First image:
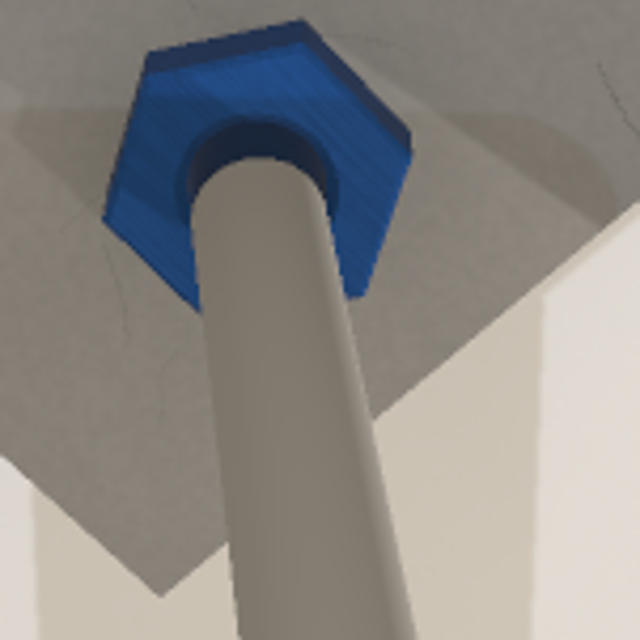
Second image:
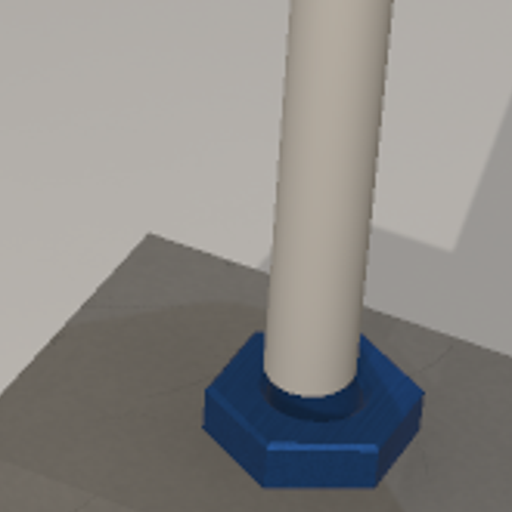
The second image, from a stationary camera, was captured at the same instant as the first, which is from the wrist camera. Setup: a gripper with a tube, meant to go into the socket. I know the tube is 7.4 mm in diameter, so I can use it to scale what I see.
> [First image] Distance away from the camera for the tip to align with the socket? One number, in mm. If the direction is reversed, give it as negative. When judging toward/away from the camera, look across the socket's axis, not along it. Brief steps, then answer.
The first image: tip at (259, 220), socket at (257, 191)
The second image: tip at (310, 364), socket at (315, 386)
Let g be the gap along the axis, d the offset away from the first image's camera, and s the offset to the right in the first image
s ≈ 0.1 mm
In the first image it looks 1.6 mm out along the axis: 0.36 g + 0.93 d = 1.6
In the second image it looks 1.7 mm out along the axis: 0.79 g - 0.25 d - 0.56 s = 1.7
Solving: g = 2.5 mm, d = 0.8 mm
Final answer: -0.8
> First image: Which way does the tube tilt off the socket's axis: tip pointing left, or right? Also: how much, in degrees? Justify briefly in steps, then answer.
Tip at (259, 220)
30 mm back along its center line: (304, 495)
If it were straight, that would be at (255, 467)
The difference has a component of 49.7 px right
At about 22.04 px/mm, that's 49.7 / 22.04 = 2.3 mm
Its back end leans asin(2.3 / 30) = 4° that way, so its tip points left
Final answer: Left, 4 degrees
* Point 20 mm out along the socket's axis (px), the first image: (254, 339)
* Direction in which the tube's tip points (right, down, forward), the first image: [-0.14, -0.52, 0.84]
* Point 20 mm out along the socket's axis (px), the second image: (337, 181)
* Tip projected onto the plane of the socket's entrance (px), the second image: (307, 389)
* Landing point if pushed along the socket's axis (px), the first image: (259, 204)
